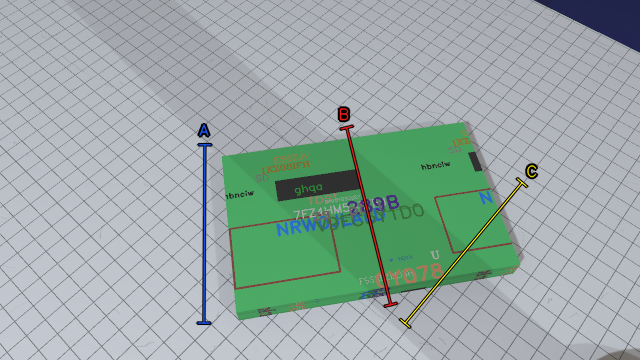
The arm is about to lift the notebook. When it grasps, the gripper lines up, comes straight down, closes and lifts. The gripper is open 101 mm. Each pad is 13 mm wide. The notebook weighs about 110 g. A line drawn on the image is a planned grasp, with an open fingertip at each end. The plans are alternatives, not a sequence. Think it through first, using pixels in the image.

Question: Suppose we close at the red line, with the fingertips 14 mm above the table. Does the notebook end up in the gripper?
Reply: Open fingertips: (346, 127) and (390, 304)
Way in: clear.
Between the pads: nothing. They close 2 mm short of it.
Answer: No.

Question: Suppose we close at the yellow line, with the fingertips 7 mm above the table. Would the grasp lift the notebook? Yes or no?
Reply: Open fingertips: (405, 323) and (522, 182)
Way in: clear.
The fingers overlap it by 5 mm from their tips.
They meet a corner or a slope.
That's too steep for friction to hold.
Answer: No
